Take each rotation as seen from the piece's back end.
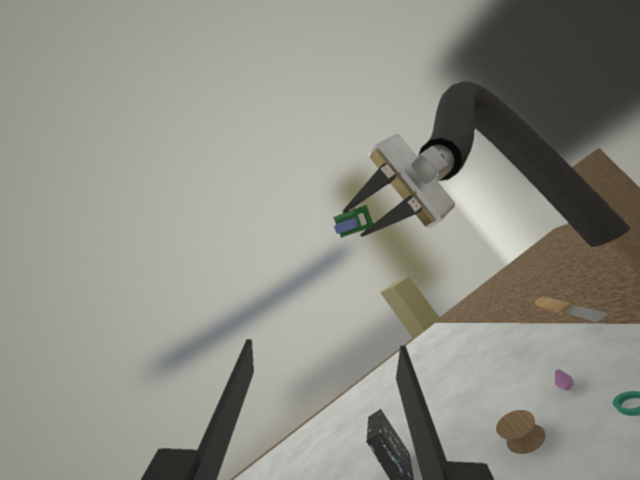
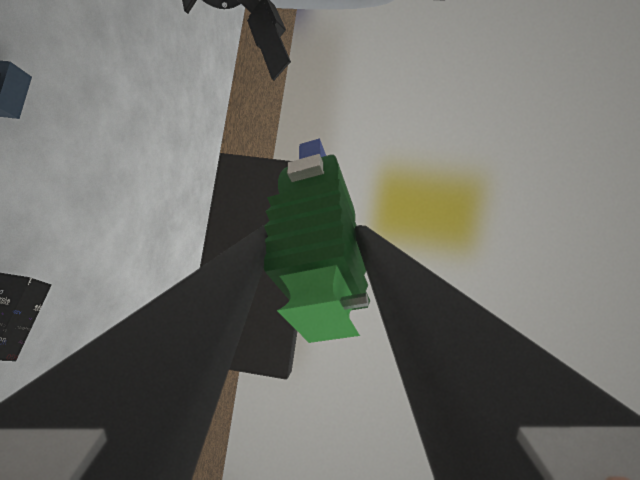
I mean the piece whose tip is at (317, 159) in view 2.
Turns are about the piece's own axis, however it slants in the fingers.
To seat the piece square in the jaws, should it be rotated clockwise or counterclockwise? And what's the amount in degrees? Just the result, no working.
18.8° clockwise
